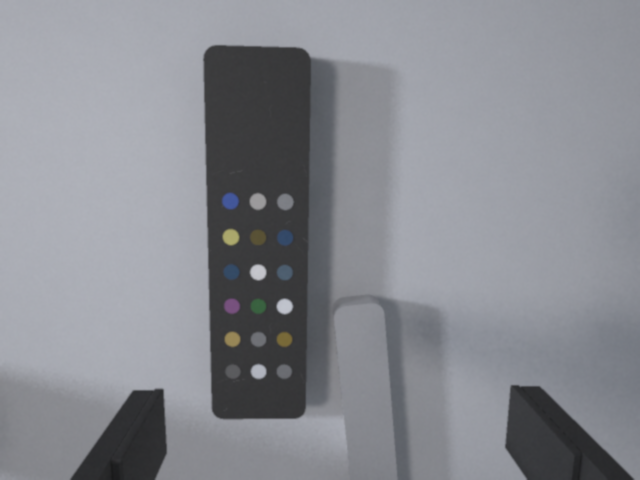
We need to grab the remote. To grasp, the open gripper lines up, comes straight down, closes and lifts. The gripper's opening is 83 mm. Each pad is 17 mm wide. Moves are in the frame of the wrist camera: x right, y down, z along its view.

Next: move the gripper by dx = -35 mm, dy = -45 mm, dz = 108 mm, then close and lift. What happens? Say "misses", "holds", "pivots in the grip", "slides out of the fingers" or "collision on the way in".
holds

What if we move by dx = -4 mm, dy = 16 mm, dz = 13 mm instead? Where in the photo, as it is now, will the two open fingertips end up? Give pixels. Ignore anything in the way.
(166, 462) and (473, 457)

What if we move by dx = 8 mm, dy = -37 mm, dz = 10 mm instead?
(207, 262) and (521, 262)

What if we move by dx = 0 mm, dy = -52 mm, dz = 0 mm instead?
(166, 204) and (506, 206)
